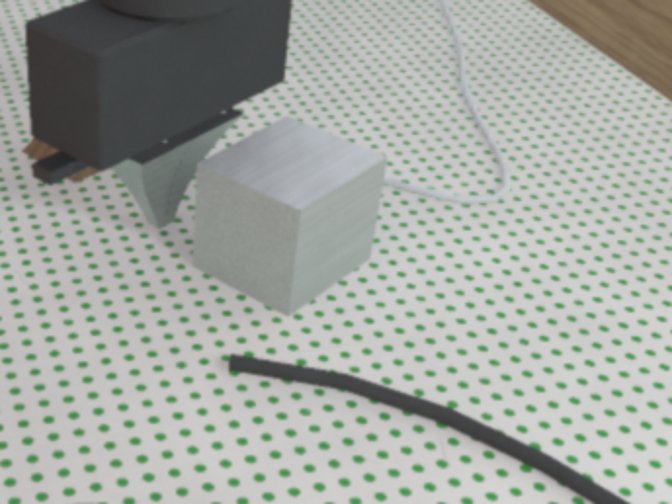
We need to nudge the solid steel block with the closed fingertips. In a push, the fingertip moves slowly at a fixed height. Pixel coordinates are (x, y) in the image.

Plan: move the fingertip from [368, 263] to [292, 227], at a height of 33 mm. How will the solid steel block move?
It slides, and turns clockwise by about 10° (seen from above).
